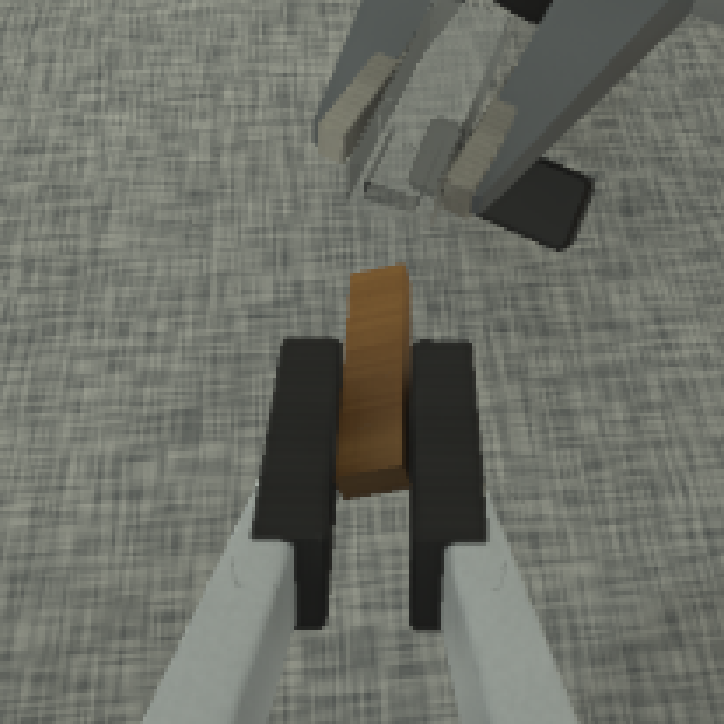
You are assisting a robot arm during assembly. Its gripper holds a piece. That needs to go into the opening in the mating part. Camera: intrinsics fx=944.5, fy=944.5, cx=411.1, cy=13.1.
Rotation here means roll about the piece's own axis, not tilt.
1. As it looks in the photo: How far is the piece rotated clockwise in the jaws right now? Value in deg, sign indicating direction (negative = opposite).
-15.9
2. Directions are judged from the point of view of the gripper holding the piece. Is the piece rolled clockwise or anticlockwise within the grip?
Anticlockwise
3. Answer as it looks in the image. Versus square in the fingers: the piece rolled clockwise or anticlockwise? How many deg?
15.9 deg anticlockwise
